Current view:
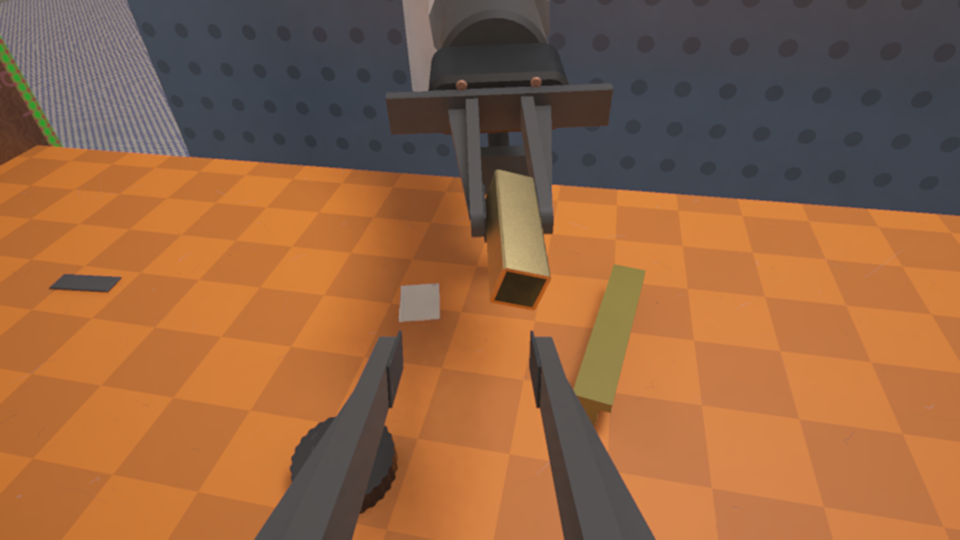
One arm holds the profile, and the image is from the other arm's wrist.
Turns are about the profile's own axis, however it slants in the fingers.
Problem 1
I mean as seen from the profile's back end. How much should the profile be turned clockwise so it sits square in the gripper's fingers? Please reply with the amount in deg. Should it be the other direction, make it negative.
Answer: +18.0
